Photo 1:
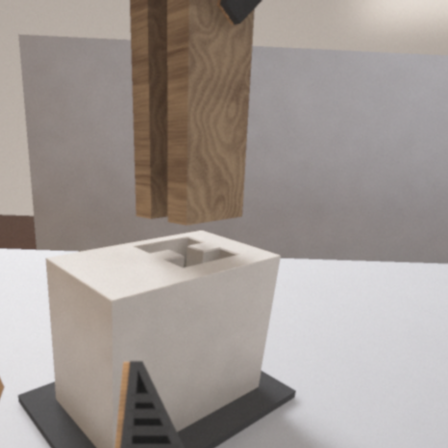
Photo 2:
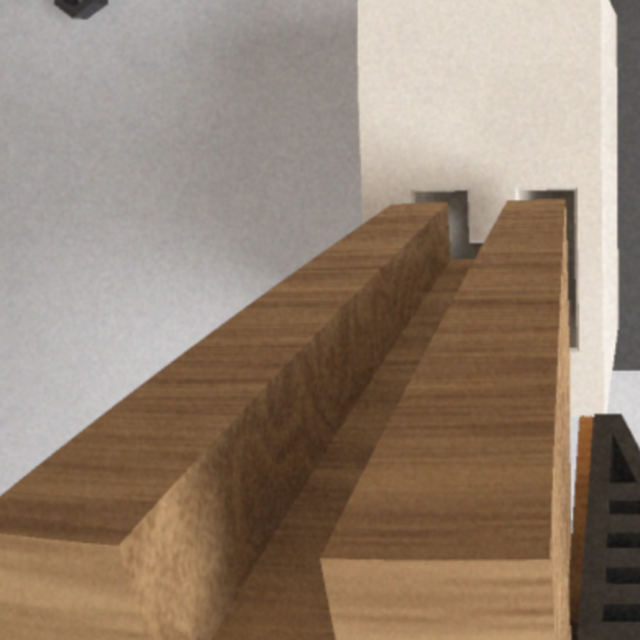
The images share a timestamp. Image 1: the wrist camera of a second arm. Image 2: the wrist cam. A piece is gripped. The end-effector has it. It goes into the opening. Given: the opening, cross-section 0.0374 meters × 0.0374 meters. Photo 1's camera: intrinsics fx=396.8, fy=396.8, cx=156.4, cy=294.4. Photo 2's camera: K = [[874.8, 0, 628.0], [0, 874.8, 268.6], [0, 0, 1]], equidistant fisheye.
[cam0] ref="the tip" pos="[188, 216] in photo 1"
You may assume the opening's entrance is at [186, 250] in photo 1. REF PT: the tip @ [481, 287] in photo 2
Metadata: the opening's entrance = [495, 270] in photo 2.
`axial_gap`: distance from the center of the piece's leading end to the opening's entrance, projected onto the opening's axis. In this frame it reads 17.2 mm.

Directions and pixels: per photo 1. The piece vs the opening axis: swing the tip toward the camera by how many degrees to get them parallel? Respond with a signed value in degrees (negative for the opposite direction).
-4

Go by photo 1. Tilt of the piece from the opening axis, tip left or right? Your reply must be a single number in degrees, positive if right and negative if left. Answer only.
+3

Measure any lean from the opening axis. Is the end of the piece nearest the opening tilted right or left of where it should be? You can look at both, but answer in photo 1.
right

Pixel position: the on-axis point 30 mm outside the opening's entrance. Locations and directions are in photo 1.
[190, 189]

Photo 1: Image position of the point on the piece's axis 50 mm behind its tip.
[190, 104]

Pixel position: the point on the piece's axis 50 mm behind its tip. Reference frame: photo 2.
[450, 359]

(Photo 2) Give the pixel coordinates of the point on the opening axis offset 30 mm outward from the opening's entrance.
[469, 302]

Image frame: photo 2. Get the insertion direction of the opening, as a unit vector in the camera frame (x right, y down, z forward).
[0.02, -0.21, 0.98]

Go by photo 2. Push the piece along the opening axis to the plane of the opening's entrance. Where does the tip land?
[495, 270]

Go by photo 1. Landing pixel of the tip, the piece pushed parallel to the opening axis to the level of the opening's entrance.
[186, 250]

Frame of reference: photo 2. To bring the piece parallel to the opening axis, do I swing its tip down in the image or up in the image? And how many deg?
0°
